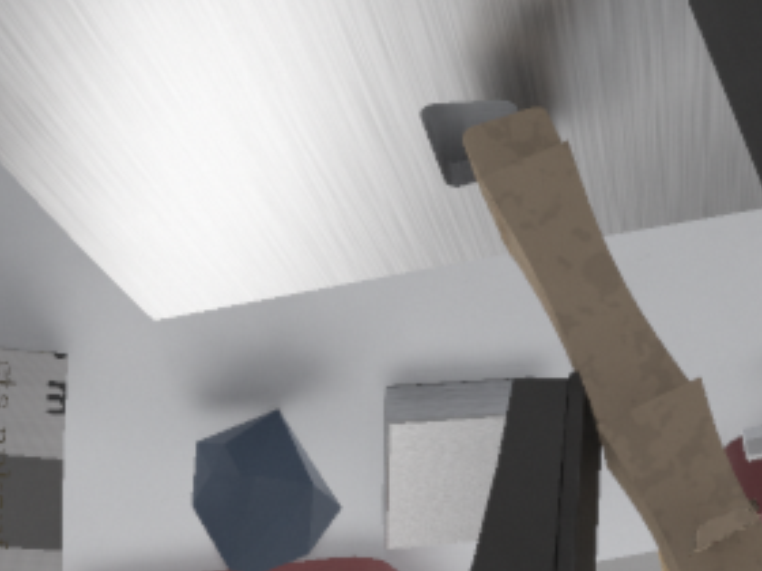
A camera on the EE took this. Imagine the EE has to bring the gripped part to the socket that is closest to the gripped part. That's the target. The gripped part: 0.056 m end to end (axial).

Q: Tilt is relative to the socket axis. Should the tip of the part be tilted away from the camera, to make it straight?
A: Yes
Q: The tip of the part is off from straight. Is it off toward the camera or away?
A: toward
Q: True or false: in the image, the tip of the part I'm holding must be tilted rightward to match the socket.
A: True
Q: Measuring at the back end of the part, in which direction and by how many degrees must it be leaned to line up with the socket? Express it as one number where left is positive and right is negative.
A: +16°
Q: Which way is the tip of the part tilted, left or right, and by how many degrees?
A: Left, 16 degrees
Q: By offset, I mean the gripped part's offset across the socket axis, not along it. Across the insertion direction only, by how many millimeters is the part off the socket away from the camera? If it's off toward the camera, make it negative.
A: -3.2 mm
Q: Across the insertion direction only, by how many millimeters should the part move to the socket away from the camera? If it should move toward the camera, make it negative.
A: +3.2 mm
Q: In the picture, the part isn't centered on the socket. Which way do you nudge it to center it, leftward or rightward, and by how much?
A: Leftward, 3.5 mm
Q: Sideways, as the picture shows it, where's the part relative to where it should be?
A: Too far right
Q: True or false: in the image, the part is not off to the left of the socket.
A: True
